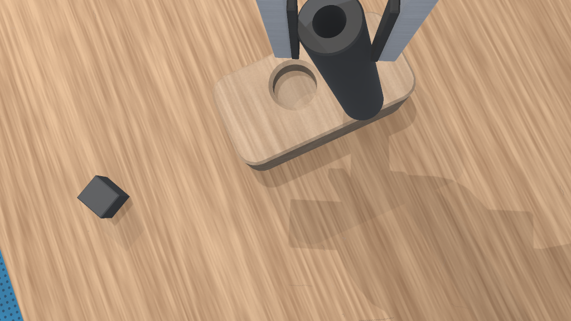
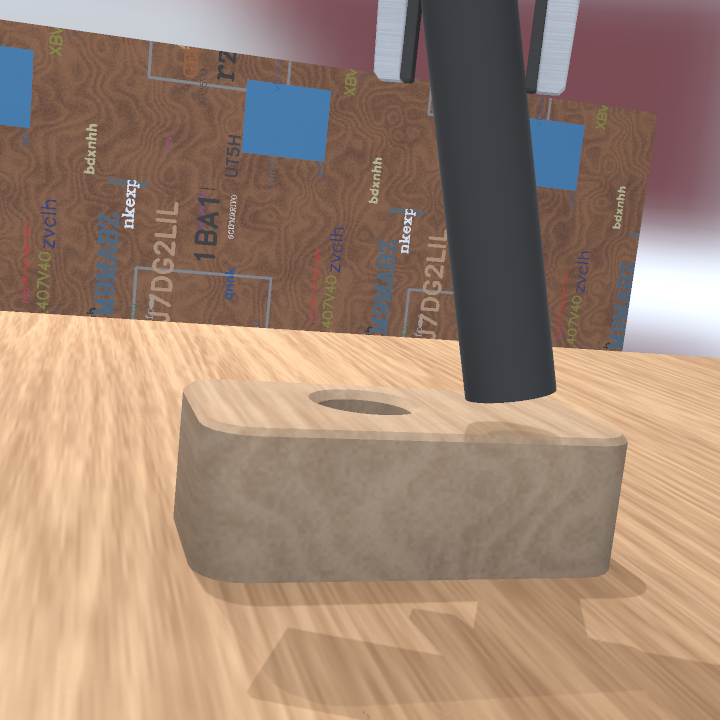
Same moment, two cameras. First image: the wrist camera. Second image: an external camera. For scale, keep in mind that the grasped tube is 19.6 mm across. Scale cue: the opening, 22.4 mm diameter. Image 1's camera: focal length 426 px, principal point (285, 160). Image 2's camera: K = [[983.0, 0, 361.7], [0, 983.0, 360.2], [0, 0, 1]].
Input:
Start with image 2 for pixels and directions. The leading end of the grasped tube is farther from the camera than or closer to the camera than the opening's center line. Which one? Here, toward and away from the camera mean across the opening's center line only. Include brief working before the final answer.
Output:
Image 2: leading end at (510, 393), opening at (365, 401)
Image 1: leading end at (362, 100), opening at (294, 84)
Let g be the gap along the axis, d the offset away from image 2's camera, and s the offset to the right in image 2
s ≈ 31.8 mm
In image 2 it looks 4.9 mm out along the axis: 0.98 g + 0.2 d - 0.01 s = 4.9
In image 1 it looks -11.0 mm out along the axis: 0.29 g + 0.95 d - 0.07 s = -11.0
Solving: g = 7.7 mm, d = -11.6 mm
Answer: closer

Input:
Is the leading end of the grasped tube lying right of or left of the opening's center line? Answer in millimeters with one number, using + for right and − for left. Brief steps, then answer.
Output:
Leading end at (510, 393), opening at (365, 401)
Gap along the axis ≈ 7.9 mm
Pushed straight in, it lands at (505, 429)
Its miss has a component of 142.7 px right
Scale that way ≈ 4.49 px/mm
Offset = 142.7 / 4.49 = 31.8 mm
Answer: 31.8

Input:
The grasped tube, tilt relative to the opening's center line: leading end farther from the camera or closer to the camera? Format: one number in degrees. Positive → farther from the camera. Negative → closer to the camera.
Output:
-1

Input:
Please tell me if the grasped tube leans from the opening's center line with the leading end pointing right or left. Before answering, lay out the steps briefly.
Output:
Leading end at (510, 393)
50 mm back along its center line: (485, 159)
If it were straight, that would be at (541, 158)
The difference has a component of 54.7 px left
At about 4.84 px/mm, that's 54.7 / 4.84 = 11.3 mm
Its rear end leans asin(11.3 / 50) = 13° that way, so its leading end points right
Answer: right
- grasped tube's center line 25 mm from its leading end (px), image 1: (355, 84)
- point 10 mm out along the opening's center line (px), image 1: (294, 78)
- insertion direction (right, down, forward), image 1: [0.06, 0.12, 0.99]
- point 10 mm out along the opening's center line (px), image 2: (369, 359)
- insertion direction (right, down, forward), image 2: [-0.10, 0.98, 0.16]
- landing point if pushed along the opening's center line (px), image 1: (360, 104)
